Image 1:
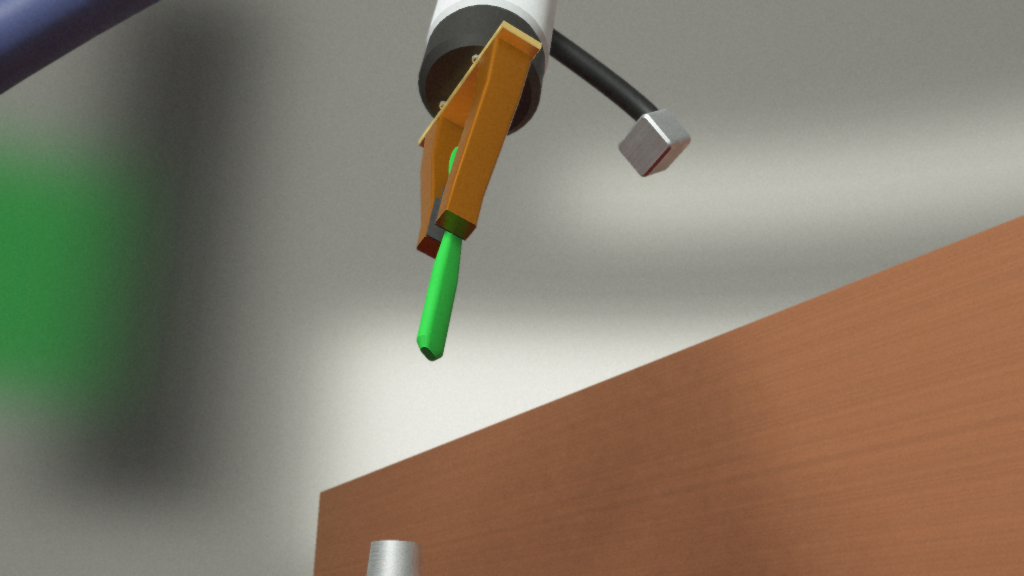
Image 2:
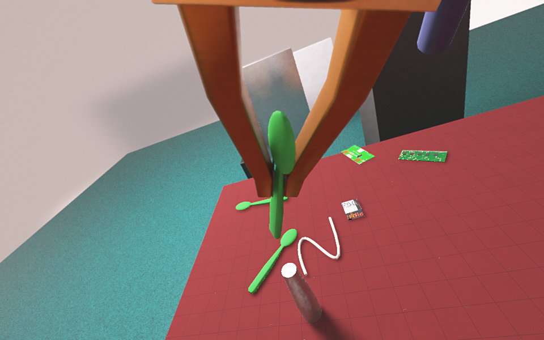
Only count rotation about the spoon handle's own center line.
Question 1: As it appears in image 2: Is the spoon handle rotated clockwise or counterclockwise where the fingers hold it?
counterclockwise
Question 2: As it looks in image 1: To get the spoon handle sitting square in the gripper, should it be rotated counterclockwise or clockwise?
counterclockwise
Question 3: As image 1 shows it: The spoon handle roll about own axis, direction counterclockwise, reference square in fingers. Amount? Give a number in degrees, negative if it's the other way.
-28
